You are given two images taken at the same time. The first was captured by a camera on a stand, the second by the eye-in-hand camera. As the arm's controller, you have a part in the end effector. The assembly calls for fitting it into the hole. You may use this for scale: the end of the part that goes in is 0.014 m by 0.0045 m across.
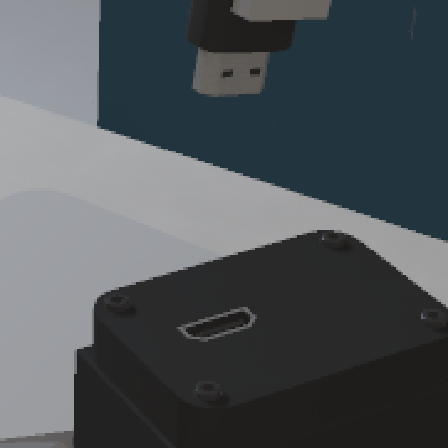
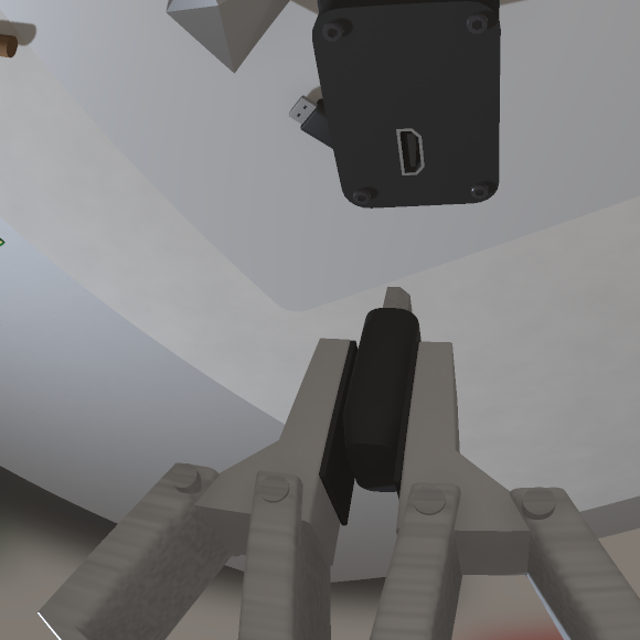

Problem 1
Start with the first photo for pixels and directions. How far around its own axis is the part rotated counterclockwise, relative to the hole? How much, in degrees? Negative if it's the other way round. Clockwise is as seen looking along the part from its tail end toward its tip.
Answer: 0
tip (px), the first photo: [230, 91]
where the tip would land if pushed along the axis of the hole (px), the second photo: [409, 154]
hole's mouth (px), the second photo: [411, 152]
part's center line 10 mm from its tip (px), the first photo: [239, 38]

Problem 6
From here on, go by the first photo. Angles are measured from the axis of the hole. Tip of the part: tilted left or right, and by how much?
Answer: Left by 6°

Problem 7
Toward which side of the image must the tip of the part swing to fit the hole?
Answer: Right
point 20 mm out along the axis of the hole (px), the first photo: [225, 238]
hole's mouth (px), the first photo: [220, 325]
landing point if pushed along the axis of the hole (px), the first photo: [214, 325]
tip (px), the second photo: [401, 311]

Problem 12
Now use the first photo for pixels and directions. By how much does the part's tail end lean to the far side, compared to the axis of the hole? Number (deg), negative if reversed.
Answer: +10

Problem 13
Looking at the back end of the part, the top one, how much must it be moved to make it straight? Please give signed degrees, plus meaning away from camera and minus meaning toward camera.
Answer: -10°
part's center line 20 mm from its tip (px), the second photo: [388, 384]
